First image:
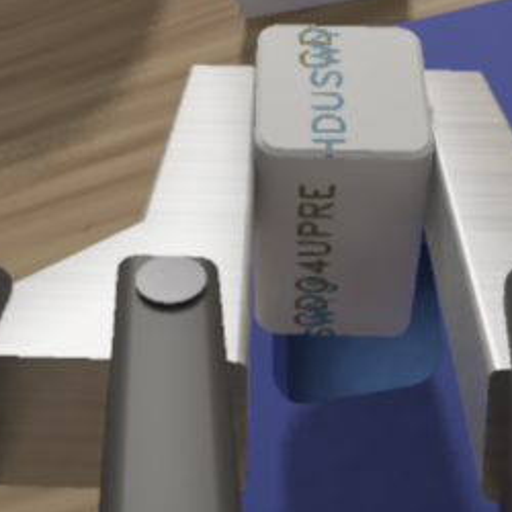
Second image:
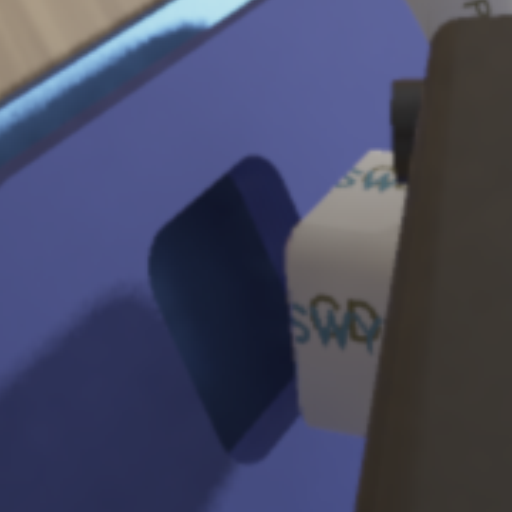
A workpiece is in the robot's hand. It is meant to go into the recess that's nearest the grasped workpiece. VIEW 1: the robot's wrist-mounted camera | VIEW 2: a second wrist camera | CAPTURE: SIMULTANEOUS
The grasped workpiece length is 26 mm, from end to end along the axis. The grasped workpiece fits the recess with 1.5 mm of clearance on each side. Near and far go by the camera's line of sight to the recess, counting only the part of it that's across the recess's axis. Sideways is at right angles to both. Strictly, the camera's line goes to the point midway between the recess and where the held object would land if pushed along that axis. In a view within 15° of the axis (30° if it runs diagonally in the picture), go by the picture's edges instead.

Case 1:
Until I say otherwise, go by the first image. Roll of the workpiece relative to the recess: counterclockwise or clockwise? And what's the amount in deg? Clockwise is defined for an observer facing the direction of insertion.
0 degrees
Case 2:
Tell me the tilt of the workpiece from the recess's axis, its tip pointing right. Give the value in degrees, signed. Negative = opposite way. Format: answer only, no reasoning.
-20
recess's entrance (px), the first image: (353, 307)
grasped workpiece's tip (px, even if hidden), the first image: (330, 266)
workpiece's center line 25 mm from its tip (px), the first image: (341, 95)
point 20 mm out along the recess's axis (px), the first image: (286, 194)
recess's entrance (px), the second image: (253, 301)
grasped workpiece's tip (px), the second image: (338, 282)
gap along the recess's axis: 8 mm
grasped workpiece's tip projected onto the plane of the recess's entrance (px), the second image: (254, 302)
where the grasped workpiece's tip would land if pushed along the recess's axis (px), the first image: (353, 306)
